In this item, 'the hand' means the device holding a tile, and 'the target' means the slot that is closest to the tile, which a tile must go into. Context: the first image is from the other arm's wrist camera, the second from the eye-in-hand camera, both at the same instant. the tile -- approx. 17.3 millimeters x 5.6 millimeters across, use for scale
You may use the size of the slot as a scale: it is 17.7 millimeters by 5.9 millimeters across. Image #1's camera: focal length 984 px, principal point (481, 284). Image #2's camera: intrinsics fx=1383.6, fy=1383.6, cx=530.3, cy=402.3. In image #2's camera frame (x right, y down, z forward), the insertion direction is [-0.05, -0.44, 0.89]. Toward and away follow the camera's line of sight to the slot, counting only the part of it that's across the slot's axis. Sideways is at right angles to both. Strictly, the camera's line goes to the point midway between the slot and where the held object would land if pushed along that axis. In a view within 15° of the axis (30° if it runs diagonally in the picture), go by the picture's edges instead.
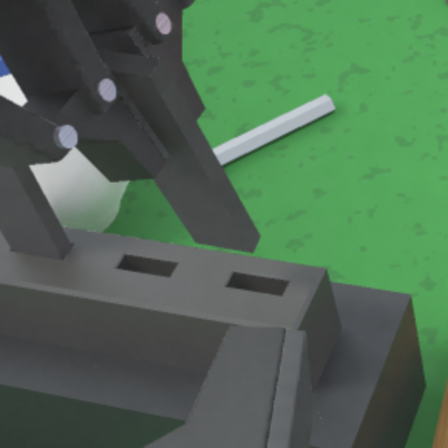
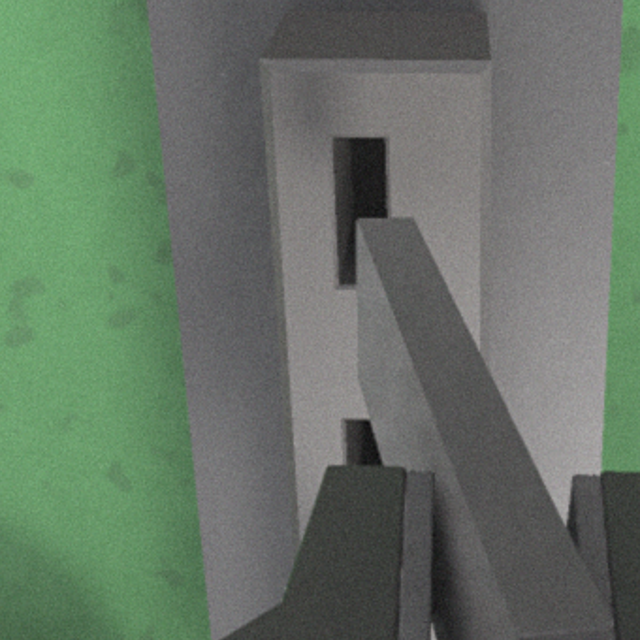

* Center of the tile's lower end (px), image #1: (228, 240)
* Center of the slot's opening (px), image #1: (257, 282)
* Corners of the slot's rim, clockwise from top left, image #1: (233, 270), (289, 279), (281, 295), (225, 285)
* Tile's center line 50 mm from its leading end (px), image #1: (155, 120)
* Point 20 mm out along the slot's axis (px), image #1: (240, 234)
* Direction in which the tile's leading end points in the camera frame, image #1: [0.11, 0.51, 0.85]
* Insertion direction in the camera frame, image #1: [0.05, 0.66, 0.75]
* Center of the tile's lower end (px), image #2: (384, 298)
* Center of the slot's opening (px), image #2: (361, 214)
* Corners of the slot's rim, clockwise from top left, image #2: (331, 138), (385, 138), (389, 286), (338, 286)
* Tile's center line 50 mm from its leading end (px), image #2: (488, 571)
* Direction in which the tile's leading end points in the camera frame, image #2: [-0.24, -0.45, 0.86]
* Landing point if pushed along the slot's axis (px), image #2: (392, 229)
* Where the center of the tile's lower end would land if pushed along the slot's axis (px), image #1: (246, 291)
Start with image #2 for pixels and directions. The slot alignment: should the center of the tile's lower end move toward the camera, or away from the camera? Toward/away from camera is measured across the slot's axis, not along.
Toward
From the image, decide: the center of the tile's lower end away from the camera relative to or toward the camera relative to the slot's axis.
Away
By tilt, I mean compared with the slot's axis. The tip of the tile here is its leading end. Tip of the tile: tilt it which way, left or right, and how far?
11° to the right
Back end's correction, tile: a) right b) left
b
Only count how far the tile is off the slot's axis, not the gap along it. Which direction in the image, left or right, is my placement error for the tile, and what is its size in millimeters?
Right, 3.8 mm
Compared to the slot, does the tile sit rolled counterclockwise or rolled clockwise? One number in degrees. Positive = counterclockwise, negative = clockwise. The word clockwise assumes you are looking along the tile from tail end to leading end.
-2
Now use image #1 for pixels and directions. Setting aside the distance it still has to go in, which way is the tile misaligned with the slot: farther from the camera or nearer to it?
Nearer
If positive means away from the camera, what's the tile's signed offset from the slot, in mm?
-1.8 mm
